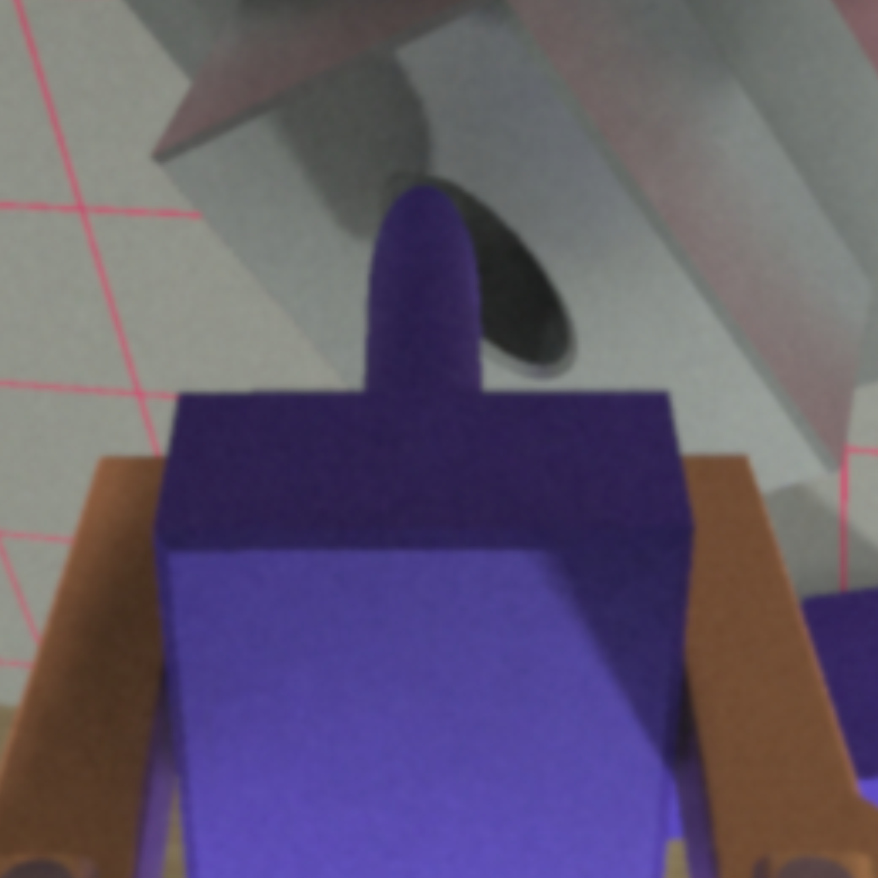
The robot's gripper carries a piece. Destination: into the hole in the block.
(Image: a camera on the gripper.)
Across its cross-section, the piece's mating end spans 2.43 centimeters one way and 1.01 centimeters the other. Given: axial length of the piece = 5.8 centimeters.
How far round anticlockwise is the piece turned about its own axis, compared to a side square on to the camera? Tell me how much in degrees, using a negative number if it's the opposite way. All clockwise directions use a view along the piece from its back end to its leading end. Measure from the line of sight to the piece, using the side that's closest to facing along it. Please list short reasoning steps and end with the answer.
Across its leading end, its midline runs from (367, 305) to (478, 305)
Square to the camera, that would run from (367, 305) to (478, 305)
So it's rolled about 0°
=> 0
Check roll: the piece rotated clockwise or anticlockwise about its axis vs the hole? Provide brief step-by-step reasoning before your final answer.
Across its leading end, its midline runs from (367, 305) to (478, 305)
Matched to the hole, that would run from (377, 332) to (468, 277)
So it's rolled about 35° clockwise
=> clockwise
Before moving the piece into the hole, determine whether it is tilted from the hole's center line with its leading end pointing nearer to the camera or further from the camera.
further
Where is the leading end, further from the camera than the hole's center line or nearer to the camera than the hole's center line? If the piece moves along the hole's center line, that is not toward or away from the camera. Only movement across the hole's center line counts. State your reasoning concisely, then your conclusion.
Leading end at (423, 305), hole at (479, 278)
Gap along the axis ≈ 11.5 mm
Pushed straight in, it lands at (453, 227)
Its miss has a component of 39.3 px nearer to the camera
Scale that way ≈ 7.87 px/mm
Offset = 39.3 / 7.87 = 5.0 mm
=> nearer
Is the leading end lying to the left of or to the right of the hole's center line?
left
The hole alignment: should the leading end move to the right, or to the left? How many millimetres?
right, 4.1 mm
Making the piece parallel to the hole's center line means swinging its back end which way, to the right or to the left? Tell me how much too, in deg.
left, 11 degrees
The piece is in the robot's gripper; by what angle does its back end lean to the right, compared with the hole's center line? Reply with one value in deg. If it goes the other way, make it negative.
+11
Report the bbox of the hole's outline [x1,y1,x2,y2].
[389, 178, 567, 372]
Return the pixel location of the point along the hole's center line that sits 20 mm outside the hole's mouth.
(428, 420)
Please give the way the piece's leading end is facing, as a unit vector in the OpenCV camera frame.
[0.00, -0.56, 0.83]
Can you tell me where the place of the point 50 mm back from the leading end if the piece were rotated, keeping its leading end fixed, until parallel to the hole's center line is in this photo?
(253, 740)
